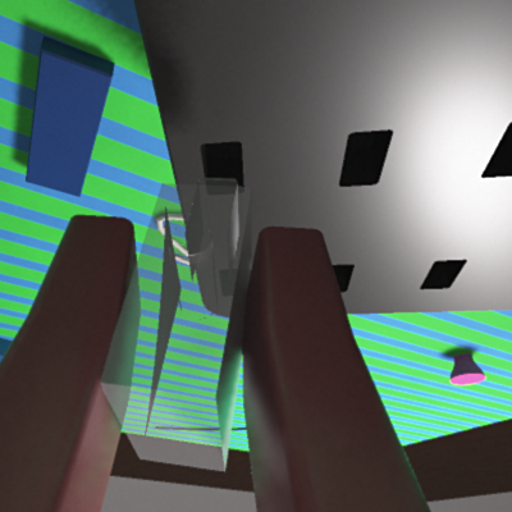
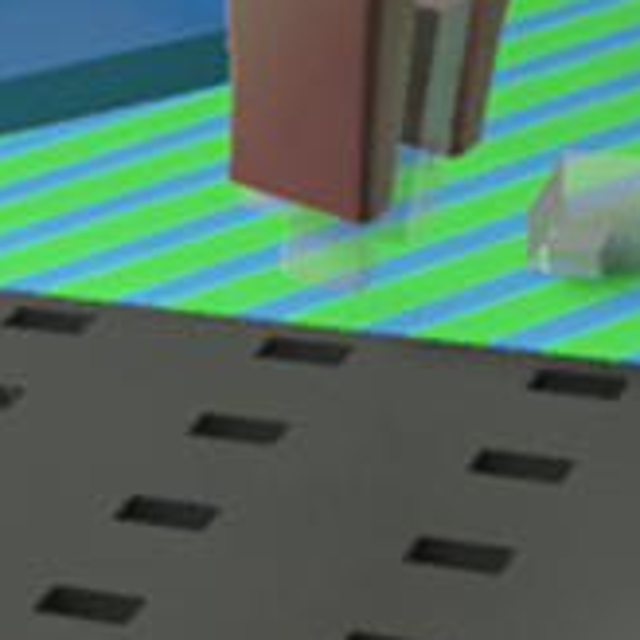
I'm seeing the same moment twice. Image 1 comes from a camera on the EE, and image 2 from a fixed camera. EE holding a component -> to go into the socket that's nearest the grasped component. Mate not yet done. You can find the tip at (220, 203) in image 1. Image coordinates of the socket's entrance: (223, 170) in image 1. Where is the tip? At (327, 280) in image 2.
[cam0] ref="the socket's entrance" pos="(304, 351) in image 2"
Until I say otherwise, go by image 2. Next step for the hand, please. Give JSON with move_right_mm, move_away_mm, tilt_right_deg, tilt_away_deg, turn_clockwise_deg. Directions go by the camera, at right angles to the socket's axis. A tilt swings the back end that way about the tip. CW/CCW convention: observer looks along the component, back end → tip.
{"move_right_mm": -3.3, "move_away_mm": 1.3, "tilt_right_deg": -10, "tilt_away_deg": -4, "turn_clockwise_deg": -1}
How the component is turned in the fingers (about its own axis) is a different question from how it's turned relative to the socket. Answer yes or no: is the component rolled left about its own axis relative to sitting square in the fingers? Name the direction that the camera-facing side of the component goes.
No
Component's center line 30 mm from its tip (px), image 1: (185, 363)
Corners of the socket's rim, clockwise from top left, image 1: (199, 144), (241, 140), (244, 193), (207, 195)
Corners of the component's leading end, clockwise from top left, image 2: (284, 276), (299, 265), (369, 283), (355, 295)
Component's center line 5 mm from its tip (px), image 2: (332, 244)
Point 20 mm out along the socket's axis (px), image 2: (299, 209)
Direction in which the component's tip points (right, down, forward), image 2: [-0.09, 0.89, 0.44]
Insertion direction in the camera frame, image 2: [0.09, 0.87, 0.48]
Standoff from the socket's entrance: 10.6 mm
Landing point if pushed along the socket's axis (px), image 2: (329, 354)
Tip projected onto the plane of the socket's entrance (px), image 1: (221, 154)
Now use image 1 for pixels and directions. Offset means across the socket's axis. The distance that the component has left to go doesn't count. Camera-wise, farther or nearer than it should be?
Nearer
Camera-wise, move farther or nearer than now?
Farther
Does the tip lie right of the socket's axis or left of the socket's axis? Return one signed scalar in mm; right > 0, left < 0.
-0.3
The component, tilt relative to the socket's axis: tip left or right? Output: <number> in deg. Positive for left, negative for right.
-7.7
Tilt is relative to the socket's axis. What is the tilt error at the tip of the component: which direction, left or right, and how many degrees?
Right, 7.7°
